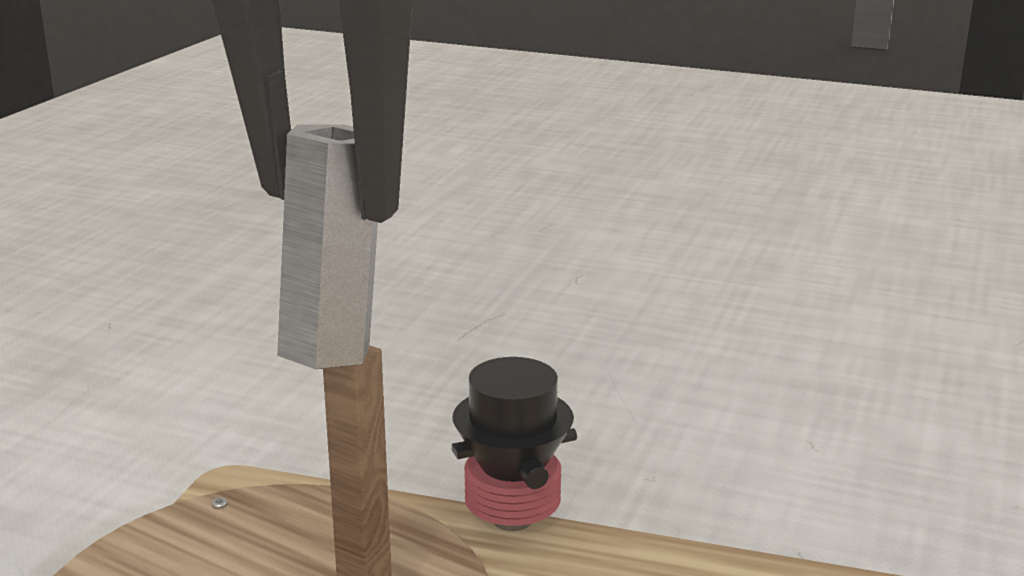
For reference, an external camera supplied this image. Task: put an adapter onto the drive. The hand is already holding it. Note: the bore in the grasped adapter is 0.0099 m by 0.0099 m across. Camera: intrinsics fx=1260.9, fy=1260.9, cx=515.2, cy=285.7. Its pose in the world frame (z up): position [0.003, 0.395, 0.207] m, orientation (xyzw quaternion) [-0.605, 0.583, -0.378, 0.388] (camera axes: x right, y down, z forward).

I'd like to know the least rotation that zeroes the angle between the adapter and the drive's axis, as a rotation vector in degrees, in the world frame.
[-5, -7, 0]
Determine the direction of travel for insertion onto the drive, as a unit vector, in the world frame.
[0.00, 0.00, -1.00]
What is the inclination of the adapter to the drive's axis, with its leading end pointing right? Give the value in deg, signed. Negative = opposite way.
-6
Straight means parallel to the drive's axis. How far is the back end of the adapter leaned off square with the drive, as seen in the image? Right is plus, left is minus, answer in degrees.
6°
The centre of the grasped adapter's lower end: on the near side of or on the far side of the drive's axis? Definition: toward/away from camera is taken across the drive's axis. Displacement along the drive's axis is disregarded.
Near side
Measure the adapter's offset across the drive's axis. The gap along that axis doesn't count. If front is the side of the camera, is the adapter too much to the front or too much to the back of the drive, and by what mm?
Too much to the front, 2.1 mm.
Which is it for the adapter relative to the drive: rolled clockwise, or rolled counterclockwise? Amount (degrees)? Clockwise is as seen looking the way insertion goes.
0 deg
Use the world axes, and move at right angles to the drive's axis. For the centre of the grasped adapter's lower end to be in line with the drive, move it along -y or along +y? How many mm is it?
-y, 5.4 mm
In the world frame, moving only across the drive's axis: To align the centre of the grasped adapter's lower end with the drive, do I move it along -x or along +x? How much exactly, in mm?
+x, 3.1 mm
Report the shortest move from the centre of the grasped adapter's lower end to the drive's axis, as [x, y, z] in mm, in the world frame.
[3.1, -5.4, 0.0]
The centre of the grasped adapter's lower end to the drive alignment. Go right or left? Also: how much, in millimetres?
Right, 5.9 mm
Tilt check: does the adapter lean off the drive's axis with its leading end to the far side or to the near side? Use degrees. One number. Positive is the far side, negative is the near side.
-6
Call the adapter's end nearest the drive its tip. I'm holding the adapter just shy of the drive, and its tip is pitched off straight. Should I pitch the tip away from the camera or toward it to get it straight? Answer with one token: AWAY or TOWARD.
AWAY
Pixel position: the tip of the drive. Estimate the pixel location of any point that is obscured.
(351, 352)
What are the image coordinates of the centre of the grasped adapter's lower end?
(324, 352)
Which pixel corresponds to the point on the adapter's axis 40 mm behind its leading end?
(334, 168)
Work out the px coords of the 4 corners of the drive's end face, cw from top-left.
(320, 355), (348, 338), (383, 349), (355, 366)
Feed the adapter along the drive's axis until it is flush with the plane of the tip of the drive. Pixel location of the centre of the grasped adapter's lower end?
(324, 358)
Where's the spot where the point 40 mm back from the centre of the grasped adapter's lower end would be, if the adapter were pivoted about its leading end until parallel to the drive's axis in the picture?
(312, 173)
